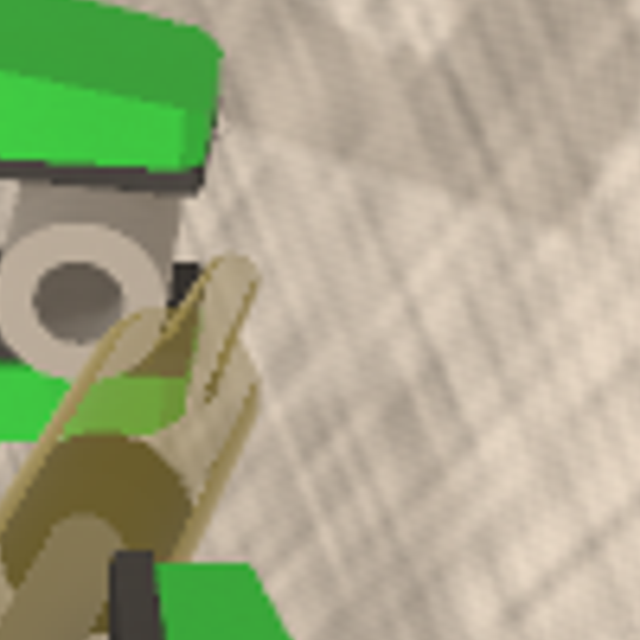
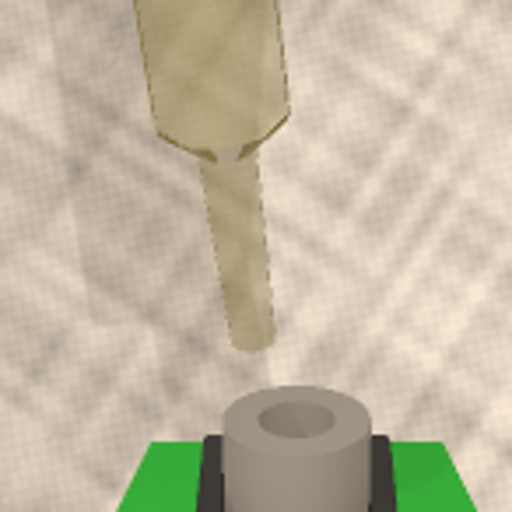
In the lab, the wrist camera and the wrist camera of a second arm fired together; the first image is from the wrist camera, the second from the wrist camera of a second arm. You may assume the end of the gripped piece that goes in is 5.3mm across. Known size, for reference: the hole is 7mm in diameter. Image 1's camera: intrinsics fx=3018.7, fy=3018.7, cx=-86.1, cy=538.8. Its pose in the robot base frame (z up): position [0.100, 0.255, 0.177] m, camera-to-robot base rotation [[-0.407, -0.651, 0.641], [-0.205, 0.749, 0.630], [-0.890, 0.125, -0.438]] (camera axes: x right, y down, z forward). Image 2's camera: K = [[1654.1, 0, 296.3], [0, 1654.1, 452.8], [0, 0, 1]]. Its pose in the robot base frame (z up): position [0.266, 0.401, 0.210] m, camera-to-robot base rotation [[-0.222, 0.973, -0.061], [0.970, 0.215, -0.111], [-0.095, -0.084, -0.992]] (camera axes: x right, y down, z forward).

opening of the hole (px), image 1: (78, 303)
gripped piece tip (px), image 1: (231, 280)
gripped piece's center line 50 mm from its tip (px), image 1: (87, 549)
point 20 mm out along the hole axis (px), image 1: (51, 426)
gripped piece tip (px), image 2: (253, 339)
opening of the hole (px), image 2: (296, 419)
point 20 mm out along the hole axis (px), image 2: (296, 209)
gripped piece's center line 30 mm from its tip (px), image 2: (211, 41)
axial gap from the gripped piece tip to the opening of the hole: 2.5 mm
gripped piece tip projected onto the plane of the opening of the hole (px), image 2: (253, 362)
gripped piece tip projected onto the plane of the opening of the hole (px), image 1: (233, 266)

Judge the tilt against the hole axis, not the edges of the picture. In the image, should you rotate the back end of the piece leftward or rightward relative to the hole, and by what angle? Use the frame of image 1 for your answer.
Rightward, 8°

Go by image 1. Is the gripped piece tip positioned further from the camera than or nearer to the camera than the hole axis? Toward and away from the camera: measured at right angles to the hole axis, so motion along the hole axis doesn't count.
nearer

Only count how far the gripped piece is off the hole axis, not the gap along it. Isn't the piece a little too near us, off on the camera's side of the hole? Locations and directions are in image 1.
Yes

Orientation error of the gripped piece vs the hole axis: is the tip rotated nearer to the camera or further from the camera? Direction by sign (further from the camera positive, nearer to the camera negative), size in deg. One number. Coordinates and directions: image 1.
+5

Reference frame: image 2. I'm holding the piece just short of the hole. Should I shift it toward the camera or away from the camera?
I should shift it toward the camera.

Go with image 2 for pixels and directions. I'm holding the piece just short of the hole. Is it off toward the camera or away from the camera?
It's off away from the camera.
